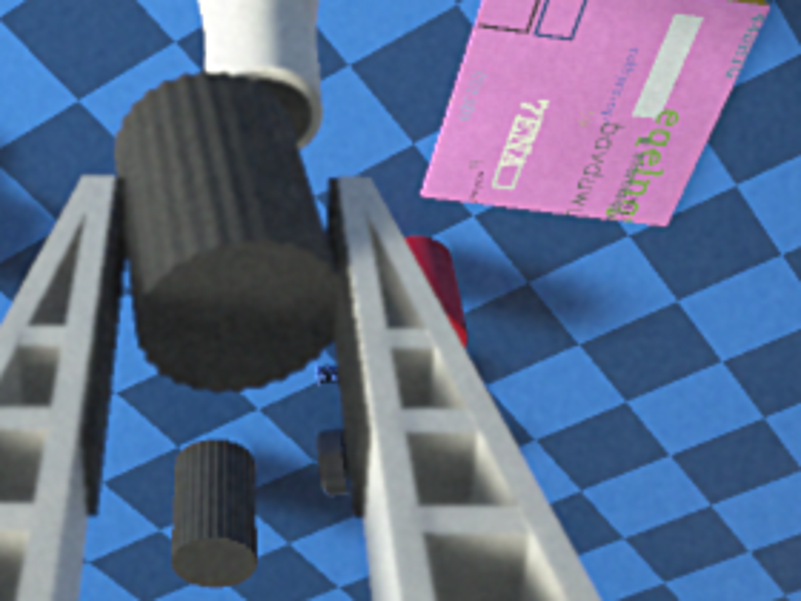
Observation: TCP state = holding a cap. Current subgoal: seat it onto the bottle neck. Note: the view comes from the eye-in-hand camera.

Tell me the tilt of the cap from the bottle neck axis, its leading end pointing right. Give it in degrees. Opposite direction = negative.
-9
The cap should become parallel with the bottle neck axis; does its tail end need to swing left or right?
left
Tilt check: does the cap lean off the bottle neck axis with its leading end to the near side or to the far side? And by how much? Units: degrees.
0 degrees
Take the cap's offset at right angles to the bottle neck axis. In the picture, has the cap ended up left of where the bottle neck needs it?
Yes
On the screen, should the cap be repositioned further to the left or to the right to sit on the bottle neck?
It should be repositioned further to the right.
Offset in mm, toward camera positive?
-2.5 mm
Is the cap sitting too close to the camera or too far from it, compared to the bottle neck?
Too far
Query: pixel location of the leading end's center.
(203, 143)
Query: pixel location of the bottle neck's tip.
(264, 116)
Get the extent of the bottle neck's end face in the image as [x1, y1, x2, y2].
[205, 69, 323, 161]
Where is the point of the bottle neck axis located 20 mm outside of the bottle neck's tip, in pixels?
(269, 240)
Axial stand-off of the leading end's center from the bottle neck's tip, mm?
1.7 mm
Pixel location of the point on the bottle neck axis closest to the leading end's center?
(264, 126)
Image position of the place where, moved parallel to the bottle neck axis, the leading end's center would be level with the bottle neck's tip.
(203, 133)
